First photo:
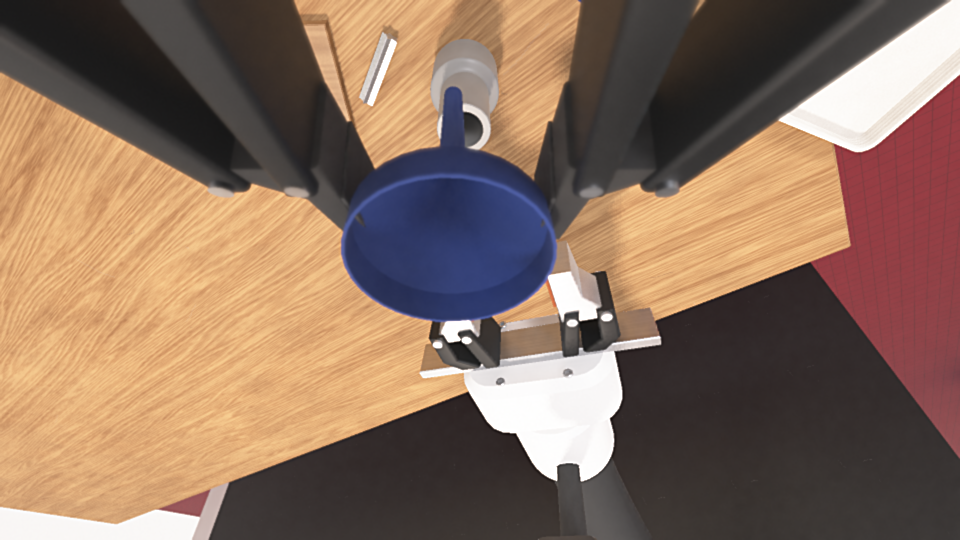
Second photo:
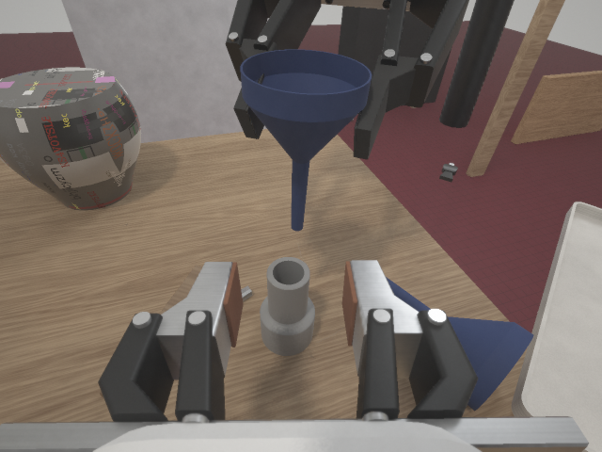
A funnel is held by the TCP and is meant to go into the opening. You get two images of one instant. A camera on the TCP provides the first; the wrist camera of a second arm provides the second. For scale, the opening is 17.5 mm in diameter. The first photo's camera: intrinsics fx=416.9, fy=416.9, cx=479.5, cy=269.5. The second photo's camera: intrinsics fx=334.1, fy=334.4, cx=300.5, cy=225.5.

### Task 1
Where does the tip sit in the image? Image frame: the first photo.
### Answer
(453,95)
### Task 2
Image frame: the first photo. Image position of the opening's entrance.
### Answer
(463,130)
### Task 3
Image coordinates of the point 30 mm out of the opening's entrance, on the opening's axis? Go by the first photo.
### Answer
(462,168)
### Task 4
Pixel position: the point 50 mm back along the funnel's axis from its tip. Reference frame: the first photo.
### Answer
(452,173)
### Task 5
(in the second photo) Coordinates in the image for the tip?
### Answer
(297,226)
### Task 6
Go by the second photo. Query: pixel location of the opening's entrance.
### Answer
(288,272)
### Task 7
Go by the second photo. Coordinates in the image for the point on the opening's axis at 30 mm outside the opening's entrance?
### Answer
(289,232)
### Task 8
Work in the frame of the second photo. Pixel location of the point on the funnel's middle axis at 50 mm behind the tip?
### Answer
(301,149)
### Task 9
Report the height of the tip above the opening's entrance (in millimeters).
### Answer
14.0 mm
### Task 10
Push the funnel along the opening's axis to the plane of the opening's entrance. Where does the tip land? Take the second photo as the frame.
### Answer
(296,244)
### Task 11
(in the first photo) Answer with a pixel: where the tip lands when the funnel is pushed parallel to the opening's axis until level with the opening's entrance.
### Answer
(454,79)
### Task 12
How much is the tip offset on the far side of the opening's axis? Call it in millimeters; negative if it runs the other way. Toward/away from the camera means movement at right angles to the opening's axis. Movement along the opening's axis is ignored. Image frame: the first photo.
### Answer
-21.9
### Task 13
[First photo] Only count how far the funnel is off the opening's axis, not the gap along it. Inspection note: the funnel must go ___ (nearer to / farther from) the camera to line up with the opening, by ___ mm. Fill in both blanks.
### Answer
Farther from, 21.9 mm
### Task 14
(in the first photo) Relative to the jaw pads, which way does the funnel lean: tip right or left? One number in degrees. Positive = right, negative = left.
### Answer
-2
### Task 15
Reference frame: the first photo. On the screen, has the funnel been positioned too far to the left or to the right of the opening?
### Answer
It has been positioned too far to the left.
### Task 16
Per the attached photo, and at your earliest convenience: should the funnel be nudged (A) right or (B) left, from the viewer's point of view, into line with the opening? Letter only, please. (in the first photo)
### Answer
A
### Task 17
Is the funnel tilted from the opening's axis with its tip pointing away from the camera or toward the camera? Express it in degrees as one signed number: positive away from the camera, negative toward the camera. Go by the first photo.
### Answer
-1
